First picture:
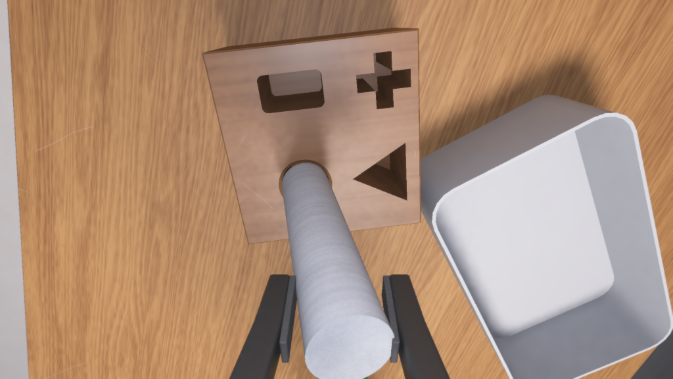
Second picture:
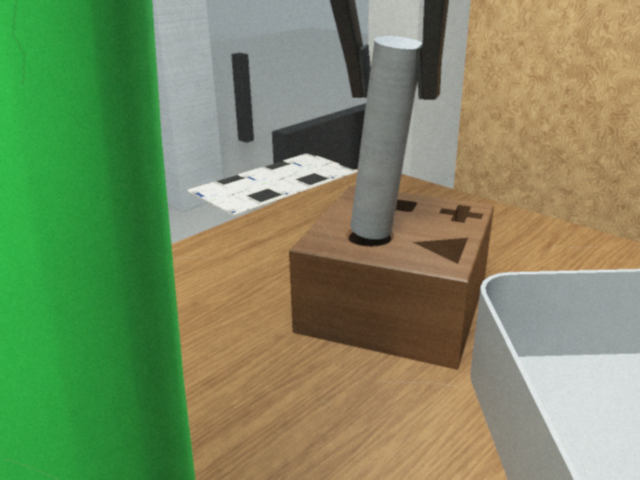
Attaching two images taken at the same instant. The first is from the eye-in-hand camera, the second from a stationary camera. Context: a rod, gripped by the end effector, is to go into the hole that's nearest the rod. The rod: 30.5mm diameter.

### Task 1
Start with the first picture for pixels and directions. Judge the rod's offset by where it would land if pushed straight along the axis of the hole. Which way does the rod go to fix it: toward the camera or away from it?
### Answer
Away from the camera, 2.2 mm.

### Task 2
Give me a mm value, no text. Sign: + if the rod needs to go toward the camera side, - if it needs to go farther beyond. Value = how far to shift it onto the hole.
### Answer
-2.2

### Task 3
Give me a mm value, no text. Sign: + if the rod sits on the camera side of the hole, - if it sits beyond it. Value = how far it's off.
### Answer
2.2

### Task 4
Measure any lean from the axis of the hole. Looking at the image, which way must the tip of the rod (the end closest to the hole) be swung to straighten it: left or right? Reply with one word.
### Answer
right
